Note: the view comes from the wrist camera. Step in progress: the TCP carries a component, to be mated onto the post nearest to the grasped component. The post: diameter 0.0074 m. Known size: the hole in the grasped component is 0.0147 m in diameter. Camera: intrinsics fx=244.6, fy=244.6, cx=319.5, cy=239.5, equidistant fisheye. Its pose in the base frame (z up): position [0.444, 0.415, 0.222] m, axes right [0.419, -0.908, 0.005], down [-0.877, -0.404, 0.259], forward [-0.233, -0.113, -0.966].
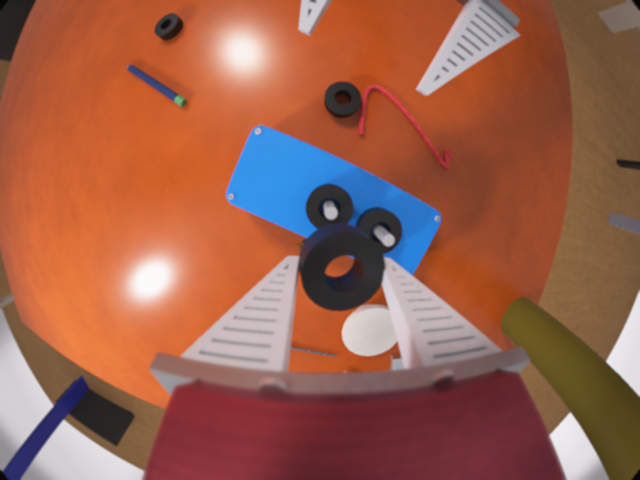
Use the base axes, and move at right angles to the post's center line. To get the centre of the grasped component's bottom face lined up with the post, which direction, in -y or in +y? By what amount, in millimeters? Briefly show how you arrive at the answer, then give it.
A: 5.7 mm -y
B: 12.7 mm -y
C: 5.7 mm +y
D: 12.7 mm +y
Move right ≈ -0.3 mm, along [0.42, -0.91, 0.00]
Move down in the image ≈ -12.9 mm, along [-0.91, -0.42, 0.00]
y: -0.3 × -0.91 + -12.9 × -0.42 = 5.7 mm
Answer: C
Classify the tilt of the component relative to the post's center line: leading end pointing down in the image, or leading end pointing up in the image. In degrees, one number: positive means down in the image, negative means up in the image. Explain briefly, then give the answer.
Leading end at (336, 260)
10 mm back along its center line: (342, 270)
If it were straight, that would be at (338, 269)
The difference has a component of 0.9 px down in the image
At about 2.47 px/mm, that's 0.9 / 2.47 = 0.4 mm
Its rear end leans asin(0.4 / 10) = 2° that way, so its leading end points up in the image
Answer: -2
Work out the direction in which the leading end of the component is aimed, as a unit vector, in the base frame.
[-0.03, 0.14, -0.99]
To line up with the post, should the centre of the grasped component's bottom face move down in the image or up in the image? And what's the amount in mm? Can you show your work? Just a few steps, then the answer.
Leading end at (336, 260), post at (331, 213)
Gap along the axis ≈ 43.8 mm
Pushed straight on, it lands at (331, 235)
Its miss has a component of 21.8 px down in the image
Scale that way ≈ 1.7 px/mm
Offset = 21.8 / 1.7 = 12.8 mm
Answer: Up, 12.8 mm
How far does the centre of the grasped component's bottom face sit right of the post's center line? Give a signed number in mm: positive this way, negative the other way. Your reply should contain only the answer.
0.3
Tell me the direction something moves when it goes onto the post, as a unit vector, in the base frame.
[0.00, 0.00, -1.00]
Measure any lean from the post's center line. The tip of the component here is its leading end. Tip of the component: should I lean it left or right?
Right.
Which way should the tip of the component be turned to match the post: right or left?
Right
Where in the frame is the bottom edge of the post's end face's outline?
(331, 219)
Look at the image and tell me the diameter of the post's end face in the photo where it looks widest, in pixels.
13 px
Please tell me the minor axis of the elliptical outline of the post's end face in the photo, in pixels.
13 px
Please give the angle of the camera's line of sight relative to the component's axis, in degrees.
25°
